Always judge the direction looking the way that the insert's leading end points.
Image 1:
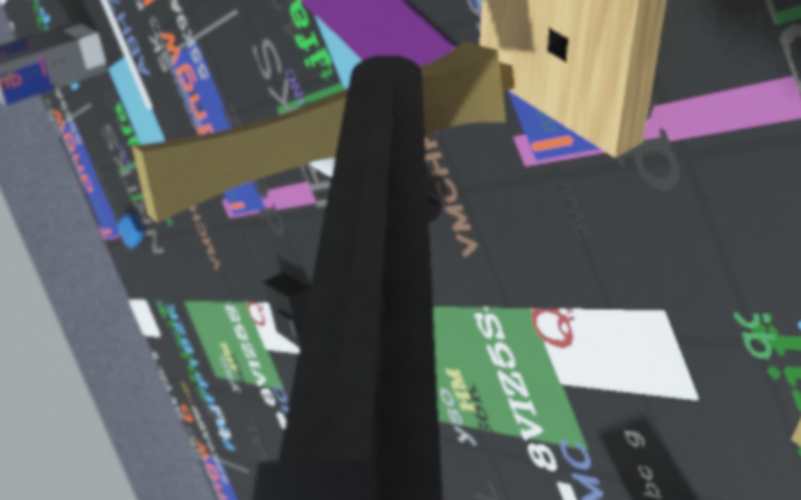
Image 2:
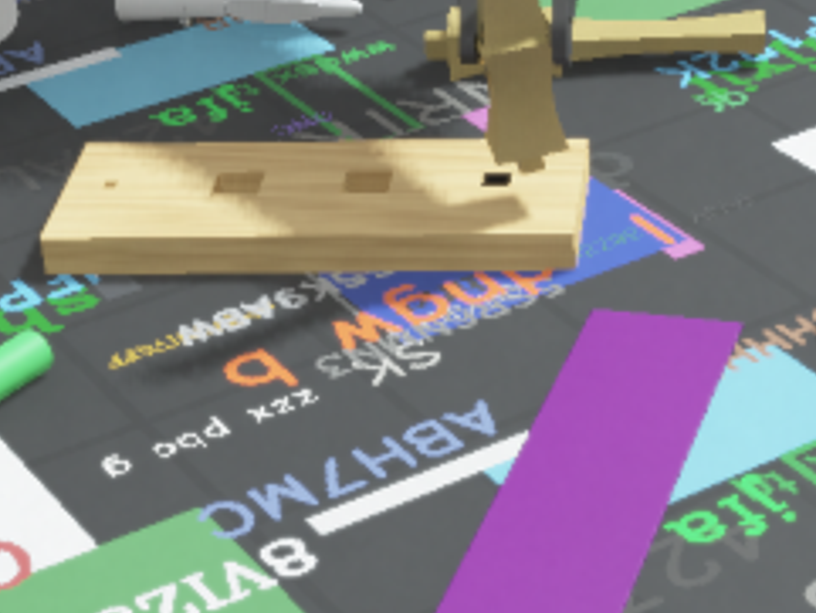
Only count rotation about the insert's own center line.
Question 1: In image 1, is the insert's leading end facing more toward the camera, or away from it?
Away
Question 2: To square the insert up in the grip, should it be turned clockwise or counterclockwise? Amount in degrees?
Clockwise, 18°
